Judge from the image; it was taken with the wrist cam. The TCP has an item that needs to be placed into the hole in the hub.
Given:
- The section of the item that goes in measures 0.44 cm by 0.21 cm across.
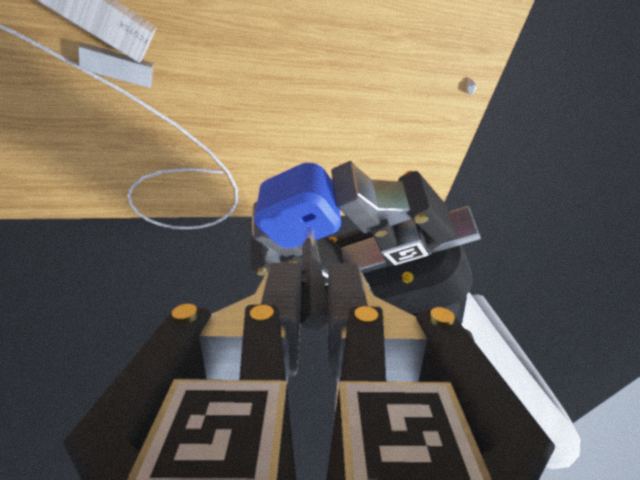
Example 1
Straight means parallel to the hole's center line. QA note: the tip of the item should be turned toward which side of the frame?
Right
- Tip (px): (308, 230)
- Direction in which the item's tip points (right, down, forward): [-0.08, -0.75, 0.66]
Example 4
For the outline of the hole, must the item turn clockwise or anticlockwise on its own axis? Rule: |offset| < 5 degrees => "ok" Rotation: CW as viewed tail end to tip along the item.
Clockwise
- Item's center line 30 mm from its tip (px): (315, 320)
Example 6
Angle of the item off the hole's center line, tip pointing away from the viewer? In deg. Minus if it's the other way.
3.0
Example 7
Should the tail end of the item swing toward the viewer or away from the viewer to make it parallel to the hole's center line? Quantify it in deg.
Away, 3.0 degrees
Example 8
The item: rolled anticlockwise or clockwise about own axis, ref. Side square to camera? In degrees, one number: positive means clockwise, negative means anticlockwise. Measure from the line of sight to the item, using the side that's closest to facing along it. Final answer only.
31.1
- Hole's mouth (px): (308, 218)
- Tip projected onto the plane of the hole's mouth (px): (308, 218)
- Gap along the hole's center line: 5.2 mm
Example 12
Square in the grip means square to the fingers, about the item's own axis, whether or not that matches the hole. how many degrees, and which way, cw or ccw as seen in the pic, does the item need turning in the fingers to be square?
28.1° ccw
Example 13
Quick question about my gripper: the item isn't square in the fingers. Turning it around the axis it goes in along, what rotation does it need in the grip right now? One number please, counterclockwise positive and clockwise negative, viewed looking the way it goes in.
28.1°
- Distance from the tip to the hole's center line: 0.1 mm
